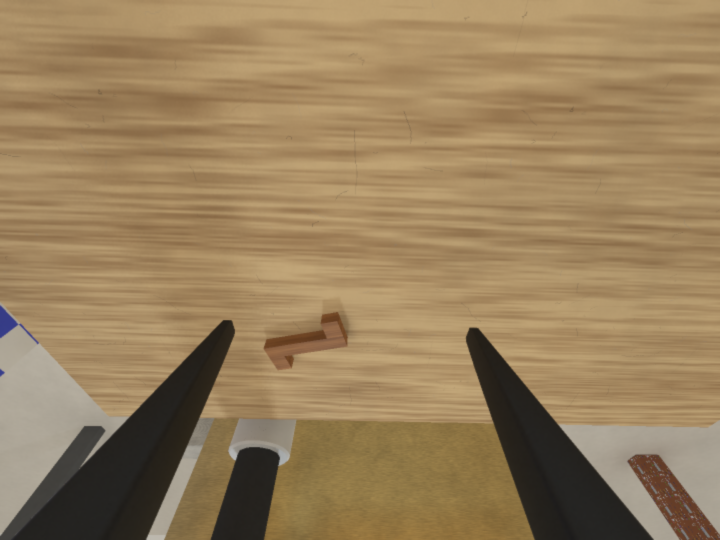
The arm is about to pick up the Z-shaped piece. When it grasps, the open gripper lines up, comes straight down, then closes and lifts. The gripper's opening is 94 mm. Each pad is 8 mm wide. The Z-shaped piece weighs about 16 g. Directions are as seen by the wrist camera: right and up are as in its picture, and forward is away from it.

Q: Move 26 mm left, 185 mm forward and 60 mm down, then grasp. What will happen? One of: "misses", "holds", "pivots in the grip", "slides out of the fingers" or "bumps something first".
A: bumps something first

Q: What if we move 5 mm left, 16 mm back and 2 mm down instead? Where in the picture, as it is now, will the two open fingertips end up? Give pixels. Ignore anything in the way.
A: [198, 341] and [471, 349]

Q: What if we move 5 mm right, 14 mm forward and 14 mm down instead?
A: [258, 351] and [466, 357]

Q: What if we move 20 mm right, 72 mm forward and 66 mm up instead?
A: [313, 203] and [456, 209]

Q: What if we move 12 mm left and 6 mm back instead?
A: [195, 327] and [442, 334]
